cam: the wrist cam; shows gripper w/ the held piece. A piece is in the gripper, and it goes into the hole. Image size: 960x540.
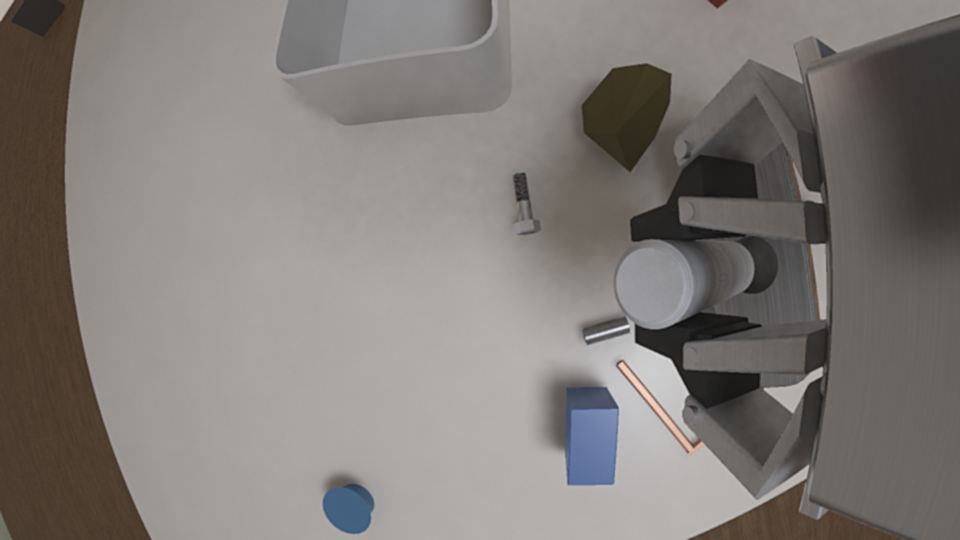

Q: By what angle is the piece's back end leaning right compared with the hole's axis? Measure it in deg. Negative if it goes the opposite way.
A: 0
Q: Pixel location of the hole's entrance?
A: (751, 265)
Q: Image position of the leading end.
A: (730, 268)
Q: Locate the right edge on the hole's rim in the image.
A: (778, 267)
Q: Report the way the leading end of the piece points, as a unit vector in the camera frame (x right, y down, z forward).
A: [0.72, -0.07, 0.69]
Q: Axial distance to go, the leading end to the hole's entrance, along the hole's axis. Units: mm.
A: Can't tell exactly from nearly end-on: roughly 12 to 34 mm. A side view would help.
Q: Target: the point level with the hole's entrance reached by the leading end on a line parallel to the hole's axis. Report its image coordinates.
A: (742, 265)
